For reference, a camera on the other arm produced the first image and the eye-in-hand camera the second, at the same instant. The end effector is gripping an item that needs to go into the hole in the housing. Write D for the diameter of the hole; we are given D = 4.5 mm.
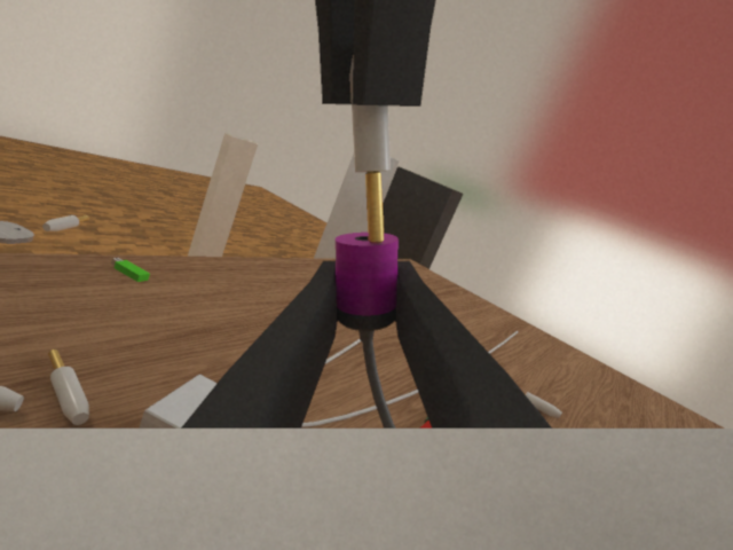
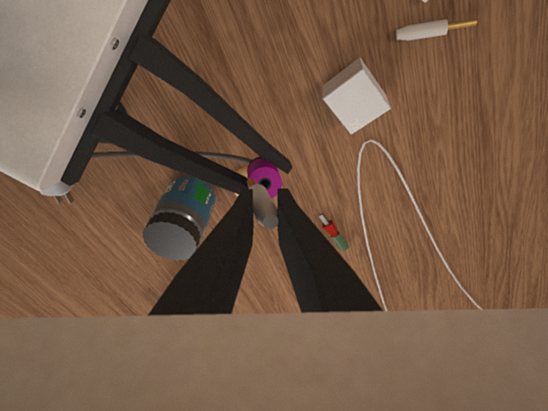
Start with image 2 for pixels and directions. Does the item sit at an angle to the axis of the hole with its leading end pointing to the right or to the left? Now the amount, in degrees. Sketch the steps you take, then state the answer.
Leading end at (250, 181)
30 mm back along its center line: (261, 203)
If it were straight, that would be at (252, 202)
The difference has a component of 8.7 px to the right
At about 2.43 px/mm, that's 8.7 / 2.43 = 3.6 mm
Its back end leans asin(3.6 / 30) = 7° that way, so its leading end points to the left
So: 7 degrees left
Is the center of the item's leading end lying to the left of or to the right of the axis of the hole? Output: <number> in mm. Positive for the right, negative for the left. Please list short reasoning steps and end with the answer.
Leading end at (250, 181), hole at (265, 183)
Gap along the axis ≈ 0.3 mm
Pushed straight in, it lands at (250, 180)
Its miss has a component of 13.6 px to the left
Scale that way ≈ 2.02 px/mm
Offset = 13.6 / 2.02 = 6.7 mm
So: -6.7
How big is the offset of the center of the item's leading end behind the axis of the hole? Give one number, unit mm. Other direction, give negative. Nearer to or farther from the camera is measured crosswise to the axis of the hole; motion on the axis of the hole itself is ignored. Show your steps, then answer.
Image 2: leading end at (250, 181), hole at (265, 183)
Image 1: leading end at (376, 242), hole at (366, 238)
Let g be the gap along the axis, d the offset away from image 2's camera, and s the offset to the right in image 2
s ≈ -6.7 mm
In image 2 it looks -2.8 mm out along the axis: 0.31 g + 0.95 d + 0.06 s = -2.8
In image 1 it looks -1.1 mm out along the axis: 0.98 g + 0.14 d + 0.16 s = -1.1
Solving: g = 0.3 mm, d = -2.6 mm
So: -2.6
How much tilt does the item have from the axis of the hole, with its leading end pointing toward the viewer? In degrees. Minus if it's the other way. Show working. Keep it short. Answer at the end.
If it were straight, the item would be seen about 17° from end-on
It's seen about 20° from end-on
Its back end leans 20 - 17 = 3° away from the viewer, so its leading end points toward the viewer
So: 3
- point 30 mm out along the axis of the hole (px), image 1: (366, 122)
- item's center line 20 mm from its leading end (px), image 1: (372, 163)
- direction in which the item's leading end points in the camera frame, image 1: [0.05, 0.98, 0.18]
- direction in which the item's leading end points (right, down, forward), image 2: [-0.21, -0.38, 0.90]
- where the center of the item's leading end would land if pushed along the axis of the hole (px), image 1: (376, 244)
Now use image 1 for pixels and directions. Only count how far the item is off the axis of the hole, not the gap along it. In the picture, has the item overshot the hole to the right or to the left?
It has overshot to the right.
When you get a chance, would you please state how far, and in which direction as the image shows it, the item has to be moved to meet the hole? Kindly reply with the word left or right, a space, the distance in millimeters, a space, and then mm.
left 2.6 mm
